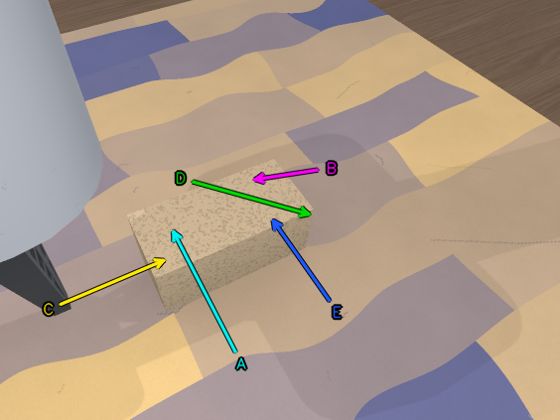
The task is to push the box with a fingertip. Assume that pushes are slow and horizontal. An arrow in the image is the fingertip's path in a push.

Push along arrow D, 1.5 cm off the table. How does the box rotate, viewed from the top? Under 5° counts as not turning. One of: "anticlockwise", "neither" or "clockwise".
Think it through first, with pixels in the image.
The push goes from (193, 181) to (308, 214).
In the image, it goes mostly right.
The center of mass is at (222, 232).
The push's line passes above the center of mass.
Pushing right, above the center of mass, turns it clockwise.
Answer: clockwise
